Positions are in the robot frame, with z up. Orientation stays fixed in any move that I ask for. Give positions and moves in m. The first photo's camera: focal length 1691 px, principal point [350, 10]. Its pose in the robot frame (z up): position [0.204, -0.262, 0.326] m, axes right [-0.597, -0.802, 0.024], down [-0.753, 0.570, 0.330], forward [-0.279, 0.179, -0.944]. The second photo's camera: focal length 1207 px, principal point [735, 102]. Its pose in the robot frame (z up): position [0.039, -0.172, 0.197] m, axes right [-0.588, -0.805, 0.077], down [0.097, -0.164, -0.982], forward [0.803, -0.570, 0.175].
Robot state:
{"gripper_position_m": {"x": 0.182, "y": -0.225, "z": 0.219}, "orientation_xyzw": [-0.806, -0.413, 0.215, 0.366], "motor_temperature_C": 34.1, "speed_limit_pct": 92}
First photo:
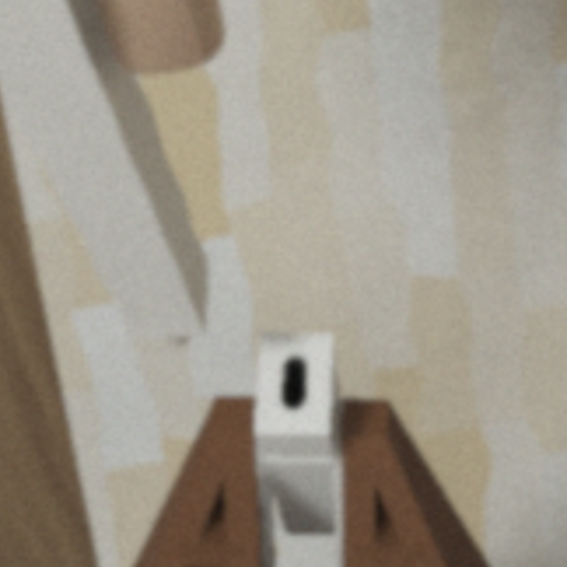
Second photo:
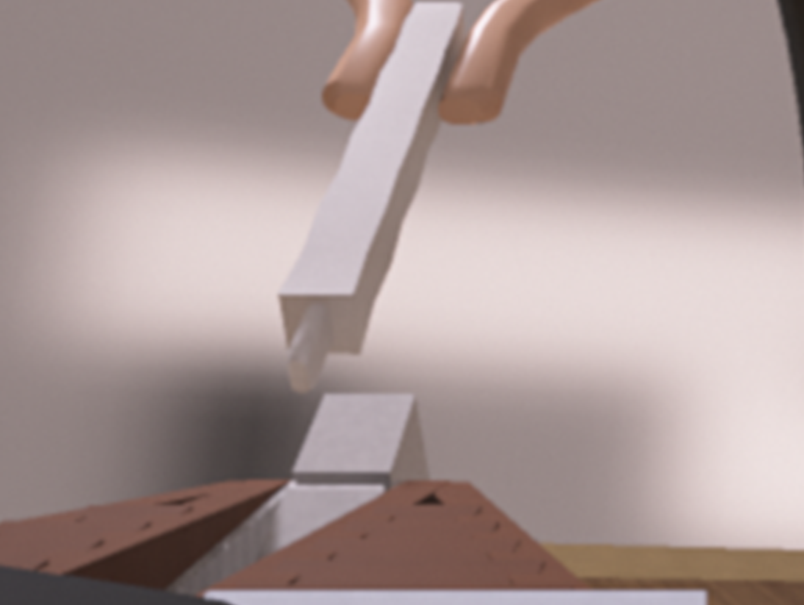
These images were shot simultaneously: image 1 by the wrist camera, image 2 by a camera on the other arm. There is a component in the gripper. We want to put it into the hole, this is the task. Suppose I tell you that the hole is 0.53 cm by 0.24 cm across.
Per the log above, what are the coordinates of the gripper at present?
{"x": 0.182, "y": -0.225, "z": 0.219}

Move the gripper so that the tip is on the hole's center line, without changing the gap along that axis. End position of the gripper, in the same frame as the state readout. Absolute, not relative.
{"x": 0.175, "y": -0.232, "z": 0.221}
